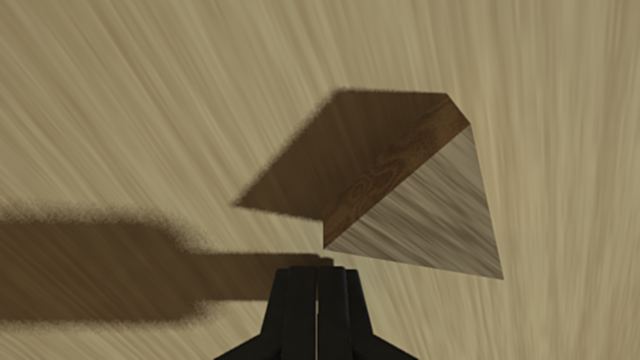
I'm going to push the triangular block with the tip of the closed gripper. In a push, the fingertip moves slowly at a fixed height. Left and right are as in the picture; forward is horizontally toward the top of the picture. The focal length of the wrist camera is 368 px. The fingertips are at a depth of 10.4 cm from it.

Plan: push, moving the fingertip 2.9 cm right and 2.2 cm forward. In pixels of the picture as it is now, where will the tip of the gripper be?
(432, 230)

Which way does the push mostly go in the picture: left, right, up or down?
right

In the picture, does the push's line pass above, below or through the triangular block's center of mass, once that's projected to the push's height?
Below it

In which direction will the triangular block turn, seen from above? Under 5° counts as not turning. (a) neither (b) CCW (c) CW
b
